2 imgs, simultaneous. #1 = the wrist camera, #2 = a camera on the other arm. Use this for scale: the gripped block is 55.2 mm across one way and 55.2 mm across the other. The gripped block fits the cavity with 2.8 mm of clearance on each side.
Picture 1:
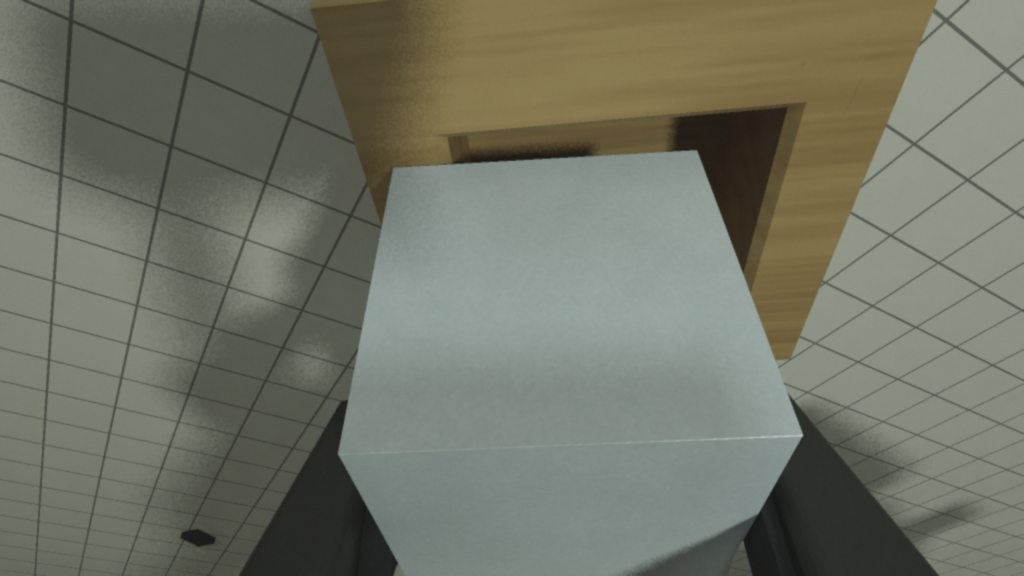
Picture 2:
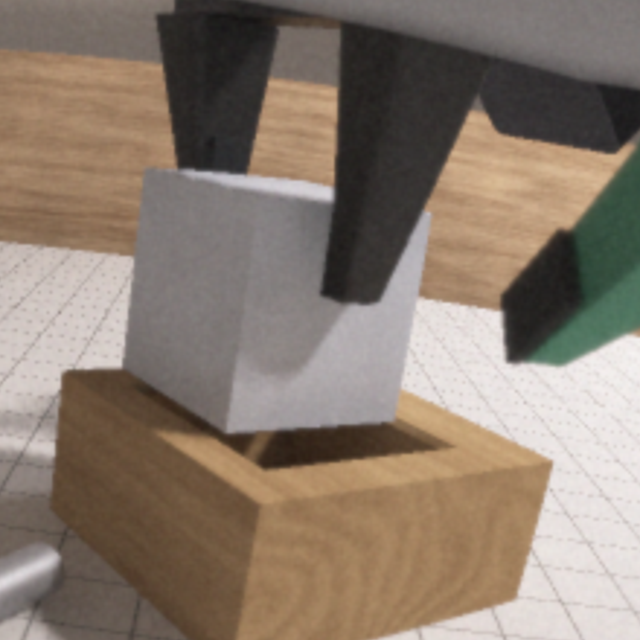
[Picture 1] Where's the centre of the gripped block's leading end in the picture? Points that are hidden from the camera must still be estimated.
[546, 265]
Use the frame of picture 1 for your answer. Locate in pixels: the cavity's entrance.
[611, 251]
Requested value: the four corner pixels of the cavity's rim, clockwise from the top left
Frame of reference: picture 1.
[446, 143], [791, 113], [732, 329], [486, 346]
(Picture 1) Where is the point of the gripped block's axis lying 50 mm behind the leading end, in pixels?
[562, 488]
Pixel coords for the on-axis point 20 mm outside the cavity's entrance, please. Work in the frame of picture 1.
[624, 324]
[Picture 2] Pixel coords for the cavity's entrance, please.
[289, 414]
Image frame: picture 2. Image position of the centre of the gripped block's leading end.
[255, 393]
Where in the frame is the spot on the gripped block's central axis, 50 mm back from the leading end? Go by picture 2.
[281, 214]
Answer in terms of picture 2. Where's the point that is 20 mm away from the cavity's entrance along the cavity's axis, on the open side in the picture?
[301, 342]
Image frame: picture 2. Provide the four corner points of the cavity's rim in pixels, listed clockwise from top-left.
[135, 385], [306, 375], [446, 445], [266, 466]
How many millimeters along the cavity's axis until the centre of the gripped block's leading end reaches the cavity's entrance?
1.3 mm
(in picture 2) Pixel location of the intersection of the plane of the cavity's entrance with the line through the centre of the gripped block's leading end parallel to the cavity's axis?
[254, 398]
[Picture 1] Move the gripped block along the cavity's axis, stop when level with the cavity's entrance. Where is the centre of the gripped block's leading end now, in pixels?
[546, 260]
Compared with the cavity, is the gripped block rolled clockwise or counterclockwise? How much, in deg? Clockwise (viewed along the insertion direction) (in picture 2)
Clockwise, 1.8 degrees
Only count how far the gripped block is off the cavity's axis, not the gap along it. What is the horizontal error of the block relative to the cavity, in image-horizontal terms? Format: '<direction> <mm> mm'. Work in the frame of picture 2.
left 10.1 mm
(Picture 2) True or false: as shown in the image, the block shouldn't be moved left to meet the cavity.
True
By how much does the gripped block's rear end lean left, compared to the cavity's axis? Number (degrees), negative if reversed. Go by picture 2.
-0.1
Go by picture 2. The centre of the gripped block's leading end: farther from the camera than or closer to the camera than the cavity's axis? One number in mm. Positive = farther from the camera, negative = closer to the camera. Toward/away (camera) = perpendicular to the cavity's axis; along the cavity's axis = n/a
+9.8
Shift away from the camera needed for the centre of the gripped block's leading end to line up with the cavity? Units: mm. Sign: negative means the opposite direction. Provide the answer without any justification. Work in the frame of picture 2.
-9.8
